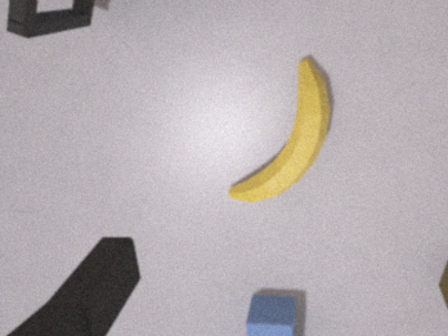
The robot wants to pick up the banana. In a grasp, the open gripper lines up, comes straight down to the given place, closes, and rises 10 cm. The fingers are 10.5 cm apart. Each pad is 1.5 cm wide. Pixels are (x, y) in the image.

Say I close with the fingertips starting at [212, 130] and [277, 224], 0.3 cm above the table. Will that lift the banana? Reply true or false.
true
